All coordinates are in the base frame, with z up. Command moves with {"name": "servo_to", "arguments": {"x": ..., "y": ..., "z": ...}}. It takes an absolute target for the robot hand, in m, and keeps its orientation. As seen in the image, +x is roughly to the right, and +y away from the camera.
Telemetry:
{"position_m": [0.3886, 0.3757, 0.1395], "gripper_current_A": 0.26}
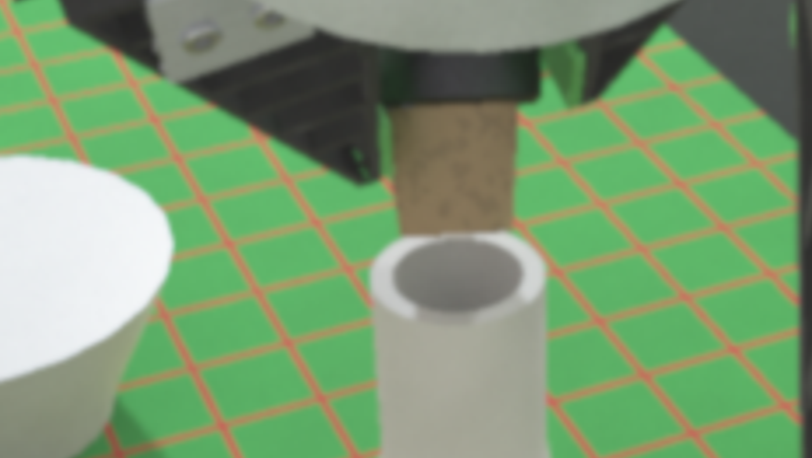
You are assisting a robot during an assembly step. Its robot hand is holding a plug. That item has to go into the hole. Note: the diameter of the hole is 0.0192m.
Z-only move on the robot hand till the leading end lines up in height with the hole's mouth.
{"name": "servo_to", "arguments": {"x": 0.3886, "y": 0.3757, "z": 0.1328}}
